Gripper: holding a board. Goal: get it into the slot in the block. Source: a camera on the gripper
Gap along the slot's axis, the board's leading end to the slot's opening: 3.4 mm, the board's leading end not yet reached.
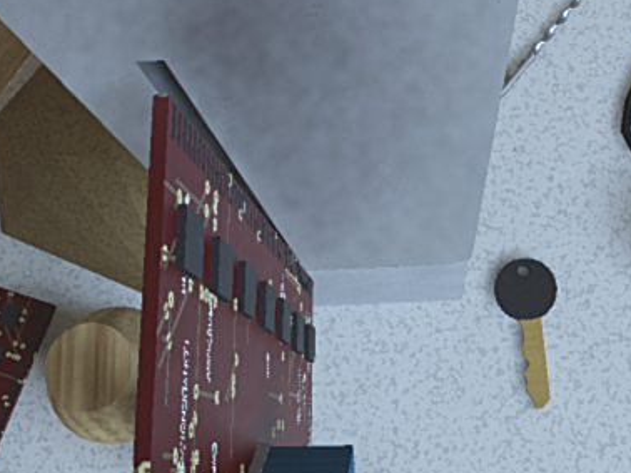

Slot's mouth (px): [244, 195]
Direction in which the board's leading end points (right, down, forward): [-0.02, -0.97, 0.25]
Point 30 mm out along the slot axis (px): [244, 402]
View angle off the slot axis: 75°
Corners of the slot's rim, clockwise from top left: [138, 67], [168, 65], [298, 260], [284, 261]
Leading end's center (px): [259, 217]

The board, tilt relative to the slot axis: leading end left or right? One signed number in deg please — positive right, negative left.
+1

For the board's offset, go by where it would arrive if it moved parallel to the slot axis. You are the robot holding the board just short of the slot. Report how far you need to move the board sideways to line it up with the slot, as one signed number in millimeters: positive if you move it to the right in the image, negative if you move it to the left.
-2.2 mm

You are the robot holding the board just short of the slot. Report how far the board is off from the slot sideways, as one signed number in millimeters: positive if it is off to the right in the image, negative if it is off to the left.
+2.2 mm
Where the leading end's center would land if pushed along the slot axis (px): [259, 195]
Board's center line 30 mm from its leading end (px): [254, 426]

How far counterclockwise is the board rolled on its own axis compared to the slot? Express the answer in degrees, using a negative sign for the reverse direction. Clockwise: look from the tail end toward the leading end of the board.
+1

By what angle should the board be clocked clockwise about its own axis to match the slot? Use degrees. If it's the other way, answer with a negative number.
+1
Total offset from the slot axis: 2.2 mm
